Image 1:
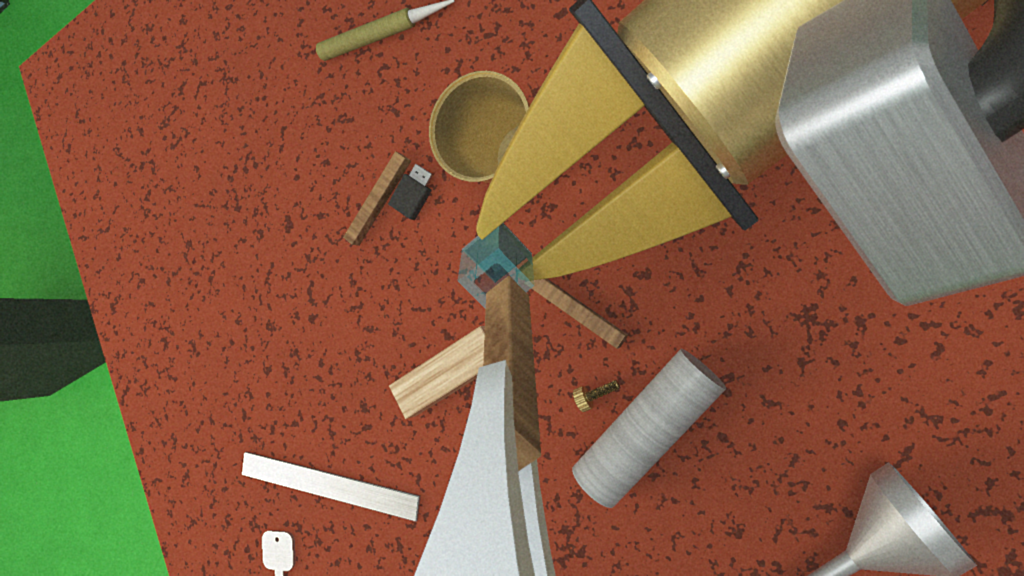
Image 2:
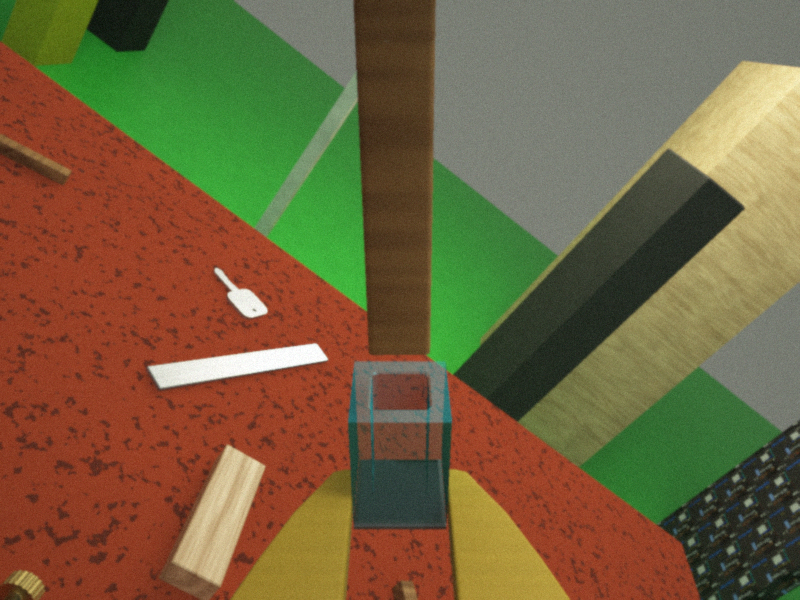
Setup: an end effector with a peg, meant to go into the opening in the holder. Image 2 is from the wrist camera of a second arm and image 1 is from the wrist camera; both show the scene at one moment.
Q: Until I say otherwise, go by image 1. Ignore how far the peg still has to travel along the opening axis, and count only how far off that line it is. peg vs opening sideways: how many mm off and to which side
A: 3.5 mm, right
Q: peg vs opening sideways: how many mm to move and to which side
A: 3.5 mm, left
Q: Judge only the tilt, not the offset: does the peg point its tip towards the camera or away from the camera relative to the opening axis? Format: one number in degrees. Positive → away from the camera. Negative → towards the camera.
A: 0
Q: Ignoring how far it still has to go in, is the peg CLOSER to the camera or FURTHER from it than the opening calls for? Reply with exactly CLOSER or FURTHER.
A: CLOSER
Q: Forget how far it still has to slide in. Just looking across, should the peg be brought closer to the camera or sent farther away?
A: farther away
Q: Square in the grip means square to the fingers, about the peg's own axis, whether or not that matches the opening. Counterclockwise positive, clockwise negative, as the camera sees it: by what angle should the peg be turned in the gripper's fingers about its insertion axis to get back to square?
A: -23°
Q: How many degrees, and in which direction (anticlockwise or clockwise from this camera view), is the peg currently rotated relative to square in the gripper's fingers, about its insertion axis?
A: 23°, anticlockwise
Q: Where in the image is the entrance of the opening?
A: [496, 283]
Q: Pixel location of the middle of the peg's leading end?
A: [507, 295]
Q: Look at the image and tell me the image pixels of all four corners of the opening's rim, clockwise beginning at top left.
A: [472, 282], [497, 262], [519, 284], [494, 303]
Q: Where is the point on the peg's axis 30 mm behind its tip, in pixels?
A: [508, 350]
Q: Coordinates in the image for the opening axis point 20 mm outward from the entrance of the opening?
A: [495, 314]
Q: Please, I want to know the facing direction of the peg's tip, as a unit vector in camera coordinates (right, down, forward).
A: [-0.01, -0.45, 0.89]
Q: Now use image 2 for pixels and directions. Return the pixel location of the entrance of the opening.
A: [400, 389]
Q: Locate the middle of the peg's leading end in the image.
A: [399, 338]
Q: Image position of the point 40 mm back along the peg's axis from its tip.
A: [395, 69]
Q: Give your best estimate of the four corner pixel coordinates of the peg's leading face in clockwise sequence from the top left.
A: [370, 322], [427, 322], [430, 354], [368, 355]
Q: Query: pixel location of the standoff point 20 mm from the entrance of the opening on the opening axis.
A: [400, 289]
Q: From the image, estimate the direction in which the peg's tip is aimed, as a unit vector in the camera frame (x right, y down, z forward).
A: [0.01, 0.87, 0.49]
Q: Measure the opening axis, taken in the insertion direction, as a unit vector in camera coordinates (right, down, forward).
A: [0.00, 0.87, 0.49]
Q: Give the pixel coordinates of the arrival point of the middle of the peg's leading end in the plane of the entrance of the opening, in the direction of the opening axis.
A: [399, 407]
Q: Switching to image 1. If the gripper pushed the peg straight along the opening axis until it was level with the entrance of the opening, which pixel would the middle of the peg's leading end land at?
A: [507, 274]
